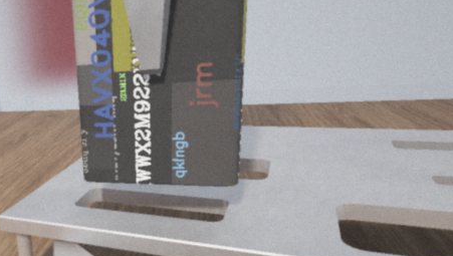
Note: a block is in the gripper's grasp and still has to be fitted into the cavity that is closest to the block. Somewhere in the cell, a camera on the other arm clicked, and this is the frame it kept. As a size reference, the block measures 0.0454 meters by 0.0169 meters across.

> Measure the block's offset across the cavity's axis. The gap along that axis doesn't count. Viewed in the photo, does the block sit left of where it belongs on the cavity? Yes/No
No

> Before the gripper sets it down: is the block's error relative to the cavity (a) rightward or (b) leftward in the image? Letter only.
a

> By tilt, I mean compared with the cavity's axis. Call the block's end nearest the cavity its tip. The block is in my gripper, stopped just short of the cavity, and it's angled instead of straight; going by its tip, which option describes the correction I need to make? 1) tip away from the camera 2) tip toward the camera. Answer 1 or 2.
1

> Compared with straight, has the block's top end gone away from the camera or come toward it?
Away
